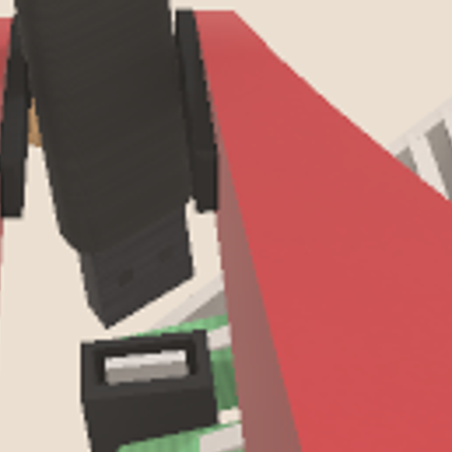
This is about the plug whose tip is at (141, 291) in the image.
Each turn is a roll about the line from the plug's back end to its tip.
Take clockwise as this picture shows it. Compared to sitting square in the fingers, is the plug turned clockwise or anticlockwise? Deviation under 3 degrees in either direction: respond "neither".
anticlockwise
